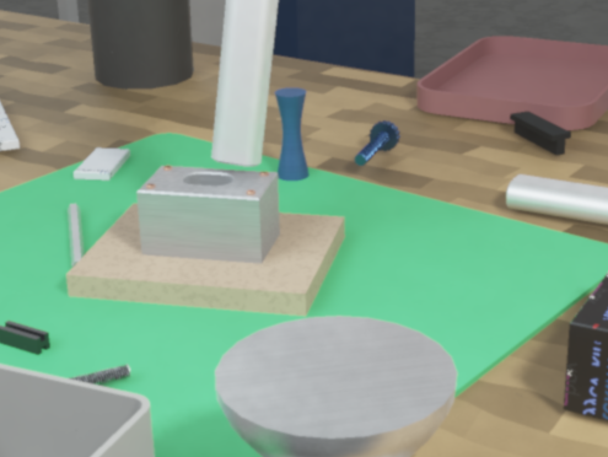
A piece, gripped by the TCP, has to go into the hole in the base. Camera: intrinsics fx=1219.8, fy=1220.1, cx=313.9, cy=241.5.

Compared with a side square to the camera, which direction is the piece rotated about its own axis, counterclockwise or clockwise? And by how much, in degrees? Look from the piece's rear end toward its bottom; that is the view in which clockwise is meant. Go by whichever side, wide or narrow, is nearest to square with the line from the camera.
Clockwise, 8 degrees
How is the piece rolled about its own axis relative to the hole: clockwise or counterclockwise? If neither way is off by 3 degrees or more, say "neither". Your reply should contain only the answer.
Counterclockwise
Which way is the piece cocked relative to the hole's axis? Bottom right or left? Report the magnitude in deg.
Left, 8 degrees
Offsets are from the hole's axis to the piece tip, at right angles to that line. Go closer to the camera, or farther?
Closer.
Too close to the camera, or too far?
Too far.
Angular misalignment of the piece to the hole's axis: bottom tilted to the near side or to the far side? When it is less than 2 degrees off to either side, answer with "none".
Near side
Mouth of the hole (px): [207, 178]
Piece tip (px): [236, 161]
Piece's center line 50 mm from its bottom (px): [245, 63]
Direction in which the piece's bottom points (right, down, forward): [-0.12, 0.95, 0.30]
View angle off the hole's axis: 69 degrees
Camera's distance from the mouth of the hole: 61.2 cm
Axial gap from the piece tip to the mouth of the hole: 5.5 mm
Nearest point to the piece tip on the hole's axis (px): [207, 168]
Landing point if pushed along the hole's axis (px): [236, 171]
